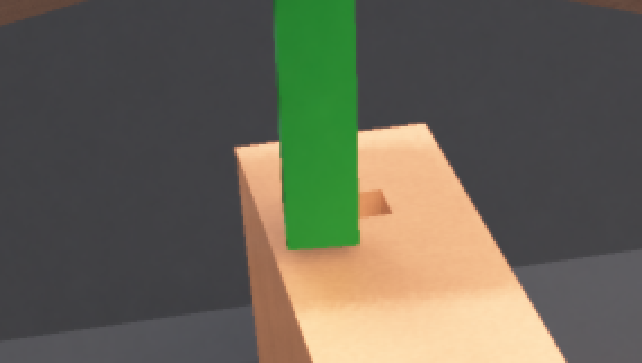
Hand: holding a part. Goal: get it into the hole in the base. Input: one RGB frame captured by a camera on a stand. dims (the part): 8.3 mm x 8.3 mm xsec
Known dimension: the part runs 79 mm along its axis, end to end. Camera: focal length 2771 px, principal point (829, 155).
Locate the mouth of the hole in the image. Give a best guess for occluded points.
(347, 206)

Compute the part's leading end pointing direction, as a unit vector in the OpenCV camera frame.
[-0.10, 0.73, 0.67]

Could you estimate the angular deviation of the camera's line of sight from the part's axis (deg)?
45.9

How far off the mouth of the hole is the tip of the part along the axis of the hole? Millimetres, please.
2.9 mm

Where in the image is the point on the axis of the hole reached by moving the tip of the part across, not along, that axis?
(345, 184)

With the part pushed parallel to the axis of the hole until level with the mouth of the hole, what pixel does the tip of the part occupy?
(323, 248)

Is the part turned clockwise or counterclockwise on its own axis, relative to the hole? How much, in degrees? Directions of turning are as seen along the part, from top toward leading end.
4.5° clockwise

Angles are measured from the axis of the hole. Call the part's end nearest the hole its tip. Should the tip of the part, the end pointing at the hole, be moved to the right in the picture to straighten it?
Yes

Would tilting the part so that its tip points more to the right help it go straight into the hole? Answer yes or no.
yes

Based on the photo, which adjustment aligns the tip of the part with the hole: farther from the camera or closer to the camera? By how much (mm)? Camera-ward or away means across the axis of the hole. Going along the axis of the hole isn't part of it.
14.0 mm farther

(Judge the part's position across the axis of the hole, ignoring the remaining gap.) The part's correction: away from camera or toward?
Away from the camera.

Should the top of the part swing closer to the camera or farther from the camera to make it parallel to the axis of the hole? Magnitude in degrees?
24.7° farther

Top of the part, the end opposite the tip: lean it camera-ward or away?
Away

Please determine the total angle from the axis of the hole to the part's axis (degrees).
24.9
